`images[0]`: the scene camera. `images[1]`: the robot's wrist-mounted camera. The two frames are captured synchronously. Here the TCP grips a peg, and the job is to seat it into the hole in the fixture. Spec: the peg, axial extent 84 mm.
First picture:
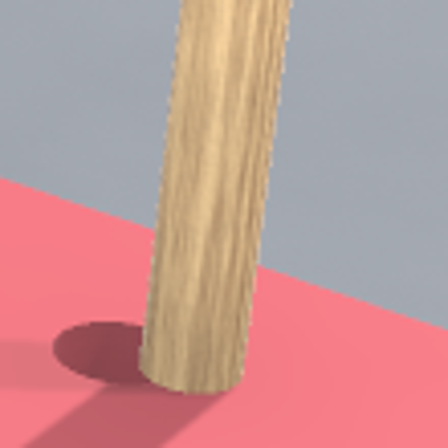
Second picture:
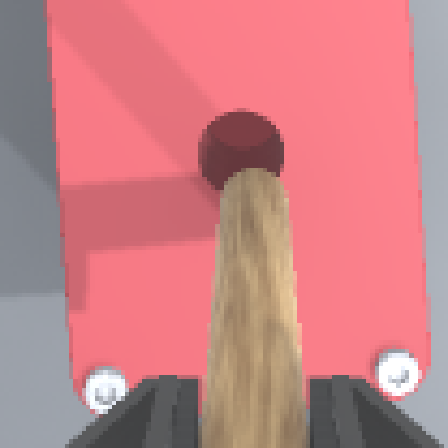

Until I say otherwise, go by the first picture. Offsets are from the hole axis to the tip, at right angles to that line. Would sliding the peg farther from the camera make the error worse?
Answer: No
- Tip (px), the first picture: (191, 368)
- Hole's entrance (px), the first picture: (119, 352)
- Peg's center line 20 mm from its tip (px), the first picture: (213, 186)
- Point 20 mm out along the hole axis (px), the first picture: (139, 171)
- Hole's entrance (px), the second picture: (241, 153)
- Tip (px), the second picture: (254, 201)
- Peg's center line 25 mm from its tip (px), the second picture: (254, 267)
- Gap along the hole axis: 0.2 mm
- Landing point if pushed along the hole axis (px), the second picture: (254, 201)
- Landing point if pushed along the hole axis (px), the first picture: (191, 370)
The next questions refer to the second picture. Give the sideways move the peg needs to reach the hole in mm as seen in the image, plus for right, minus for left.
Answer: -2.1 mm
